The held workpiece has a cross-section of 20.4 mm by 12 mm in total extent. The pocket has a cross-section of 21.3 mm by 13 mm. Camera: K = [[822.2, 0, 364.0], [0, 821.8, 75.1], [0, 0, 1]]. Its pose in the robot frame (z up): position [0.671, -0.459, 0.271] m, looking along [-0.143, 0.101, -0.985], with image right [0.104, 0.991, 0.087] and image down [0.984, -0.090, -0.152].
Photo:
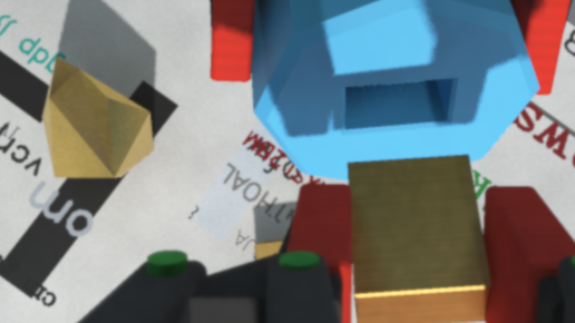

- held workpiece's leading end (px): [407, 177]
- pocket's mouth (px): [398, 107]
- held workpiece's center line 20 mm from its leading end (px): [419, 283]
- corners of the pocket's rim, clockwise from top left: [346, 89], [454, 80], [447, 123], [345, 132]
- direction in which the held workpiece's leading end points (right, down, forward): [-0.06, -0.75, 0.66]
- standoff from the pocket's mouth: 23.3 mm
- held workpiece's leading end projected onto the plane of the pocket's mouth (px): [386, 79]
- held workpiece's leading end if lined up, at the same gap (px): [419, 203]
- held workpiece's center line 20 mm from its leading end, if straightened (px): [429, 280]

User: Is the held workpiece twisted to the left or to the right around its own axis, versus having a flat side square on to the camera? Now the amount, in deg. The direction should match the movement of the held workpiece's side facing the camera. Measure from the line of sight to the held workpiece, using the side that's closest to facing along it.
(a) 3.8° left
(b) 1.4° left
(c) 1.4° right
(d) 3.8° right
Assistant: d

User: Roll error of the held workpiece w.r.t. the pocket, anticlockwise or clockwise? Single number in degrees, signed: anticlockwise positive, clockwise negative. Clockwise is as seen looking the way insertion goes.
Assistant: 3.7

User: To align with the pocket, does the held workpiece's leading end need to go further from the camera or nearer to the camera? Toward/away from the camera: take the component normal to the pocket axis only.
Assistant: further

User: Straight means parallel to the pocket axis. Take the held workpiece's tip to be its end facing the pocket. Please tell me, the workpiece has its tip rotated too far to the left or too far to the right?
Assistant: Too far to the right.

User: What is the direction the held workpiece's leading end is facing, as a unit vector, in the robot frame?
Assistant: [-0.84, 0.08, -0.54]

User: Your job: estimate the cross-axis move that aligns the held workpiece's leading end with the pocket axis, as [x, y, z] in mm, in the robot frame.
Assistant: [4.8, 2.6, -6.9]

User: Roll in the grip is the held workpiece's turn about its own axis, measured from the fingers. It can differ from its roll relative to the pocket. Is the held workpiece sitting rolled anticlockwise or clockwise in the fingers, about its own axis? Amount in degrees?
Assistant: anticlockwise, 3.5°

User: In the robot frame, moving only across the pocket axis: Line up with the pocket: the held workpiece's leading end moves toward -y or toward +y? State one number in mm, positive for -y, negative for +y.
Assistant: -2.6
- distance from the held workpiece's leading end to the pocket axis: 8.8 mm
